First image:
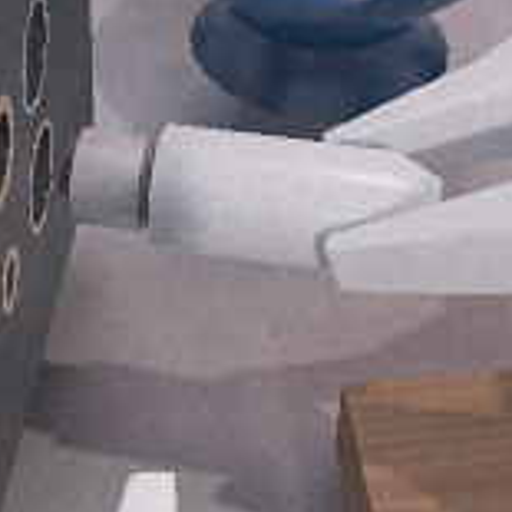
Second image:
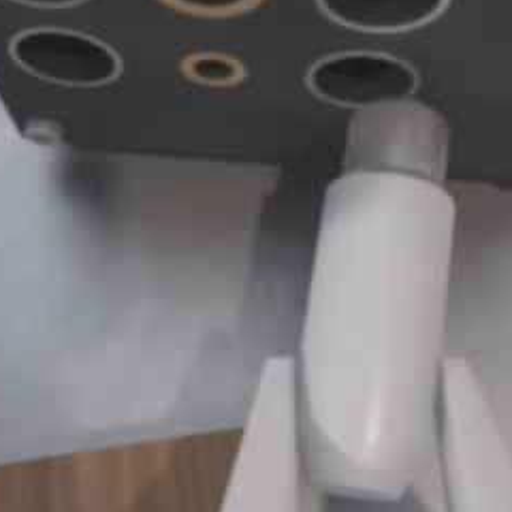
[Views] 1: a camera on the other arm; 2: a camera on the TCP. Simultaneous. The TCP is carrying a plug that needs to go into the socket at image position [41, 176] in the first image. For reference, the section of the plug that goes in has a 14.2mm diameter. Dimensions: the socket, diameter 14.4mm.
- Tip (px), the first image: (68, 173)
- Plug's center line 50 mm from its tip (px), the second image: (355, 461)

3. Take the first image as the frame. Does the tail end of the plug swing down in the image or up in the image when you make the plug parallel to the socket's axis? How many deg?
Up, 2°

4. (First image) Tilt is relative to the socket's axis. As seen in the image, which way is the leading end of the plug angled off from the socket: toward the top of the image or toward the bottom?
top
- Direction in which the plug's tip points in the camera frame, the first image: [-0.98, -0.13, 0.16]
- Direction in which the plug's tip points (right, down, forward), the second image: [0.17, -0.91, 0.38]
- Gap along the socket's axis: 0.26 cm
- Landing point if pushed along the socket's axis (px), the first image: (51, 171)
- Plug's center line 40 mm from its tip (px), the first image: (341, 208)
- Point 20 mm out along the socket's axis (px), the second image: (355, 211)
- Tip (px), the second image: (401, 114)
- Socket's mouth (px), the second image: (362, 81)
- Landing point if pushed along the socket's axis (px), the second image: (401, 98)

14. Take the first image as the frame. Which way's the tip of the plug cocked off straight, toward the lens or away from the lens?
Away

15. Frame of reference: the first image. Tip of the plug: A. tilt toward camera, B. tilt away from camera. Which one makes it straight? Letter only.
A

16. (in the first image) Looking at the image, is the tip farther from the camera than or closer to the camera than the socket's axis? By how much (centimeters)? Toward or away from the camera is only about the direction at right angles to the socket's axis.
Farther, 0.75 cm
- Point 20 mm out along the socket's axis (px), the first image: (182, 189)

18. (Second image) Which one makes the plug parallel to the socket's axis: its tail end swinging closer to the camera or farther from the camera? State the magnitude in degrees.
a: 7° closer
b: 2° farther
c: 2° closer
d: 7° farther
b
